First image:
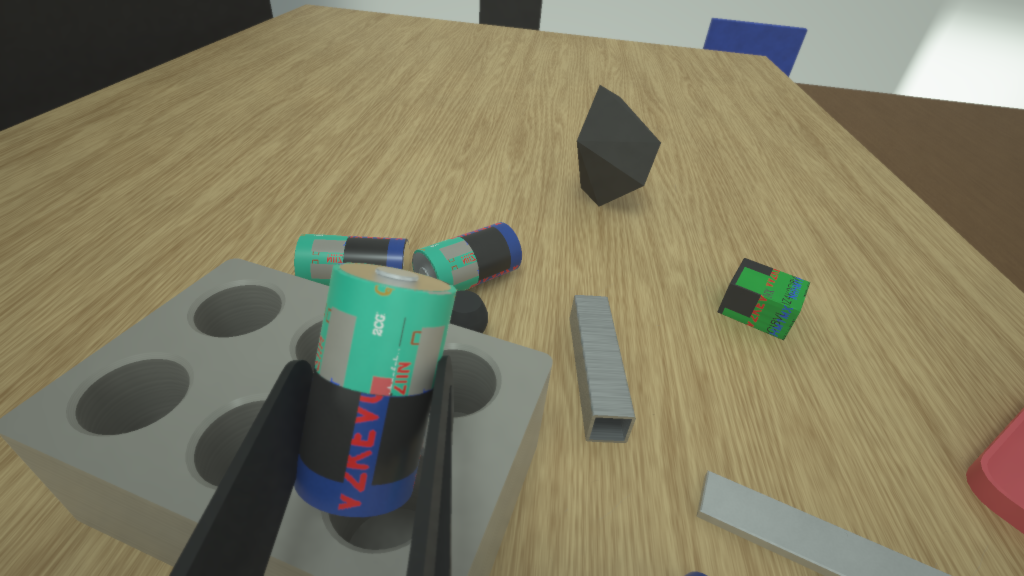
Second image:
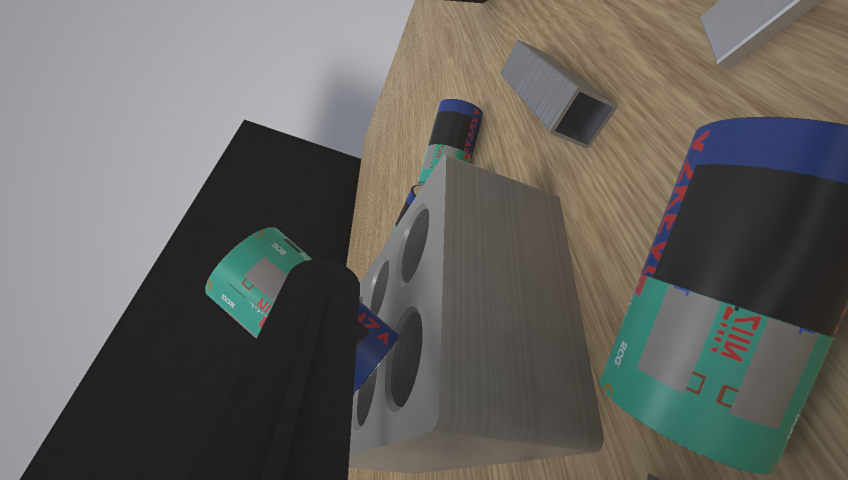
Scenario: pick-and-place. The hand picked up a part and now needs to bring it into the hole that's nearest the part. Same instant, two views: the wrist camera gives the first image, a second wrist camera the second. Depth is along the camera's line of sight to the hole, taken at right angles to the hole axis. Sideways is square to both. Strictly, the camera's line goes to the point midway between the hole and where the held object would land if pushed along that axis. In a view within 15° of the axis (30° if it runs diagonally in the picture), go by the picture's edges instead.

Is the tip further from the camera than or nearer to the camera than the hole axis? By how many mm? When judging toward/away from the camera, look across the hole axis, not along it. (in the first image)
nearer, 1 mm
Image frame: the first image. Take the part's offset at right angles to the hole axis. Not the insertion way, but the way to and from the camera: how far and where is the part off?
1 mm too close to the camera
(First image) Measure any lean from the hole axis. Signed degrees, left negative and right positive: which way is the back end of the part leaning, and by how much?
+19°
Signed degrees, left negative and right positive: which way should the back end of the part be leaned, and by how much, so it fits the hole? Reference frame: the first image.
-19°
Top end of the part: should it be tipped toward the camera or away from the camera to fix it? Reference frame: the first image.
toward
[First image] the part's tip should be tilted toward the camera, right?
no
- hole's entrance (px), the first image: (384, 490)
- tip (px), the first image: (355, 482)
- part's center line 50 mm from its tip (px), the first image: (388, 315)
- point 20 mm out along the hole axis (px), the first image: (379, 452)
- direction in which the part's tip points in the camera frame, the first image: [-0.23, 0.96, 0.13]
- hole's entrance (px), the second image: (402, 356)
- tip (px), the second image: (369, 371)
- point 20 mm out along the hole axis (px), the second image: (348, 346)
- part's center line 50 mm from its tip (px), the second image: (266, 280)
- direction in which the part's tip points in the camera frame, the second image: [0.76, 0.65, -0.05]
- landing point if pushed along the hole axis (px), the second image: (395, 376)
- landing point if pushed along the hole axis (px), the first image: (358, 500)
